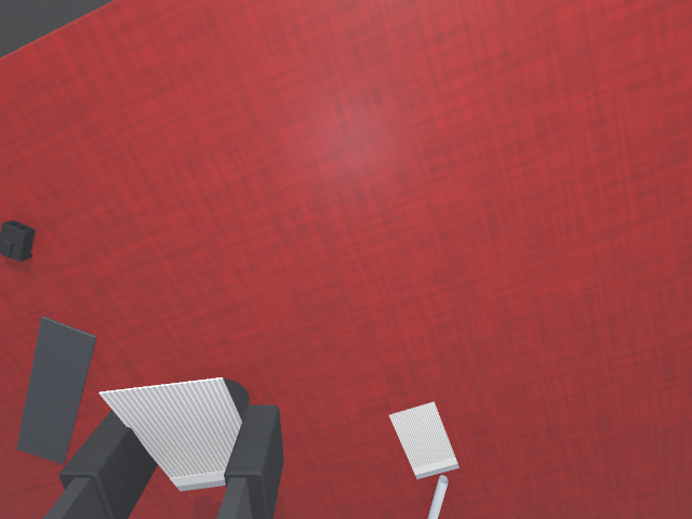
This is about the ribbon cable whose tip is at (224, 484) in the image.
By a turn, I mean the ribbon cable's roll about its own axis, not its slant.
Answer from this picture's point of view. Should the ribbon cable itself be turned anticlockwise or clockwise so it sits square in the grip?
Clockwise

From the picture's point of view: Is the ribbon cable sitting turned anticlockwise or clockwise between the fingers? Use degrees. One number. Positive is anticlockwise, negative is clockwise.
5.6

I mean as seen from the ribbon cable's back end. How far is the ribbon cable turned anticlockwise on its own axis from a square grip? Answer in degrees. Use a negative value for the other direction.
5.6
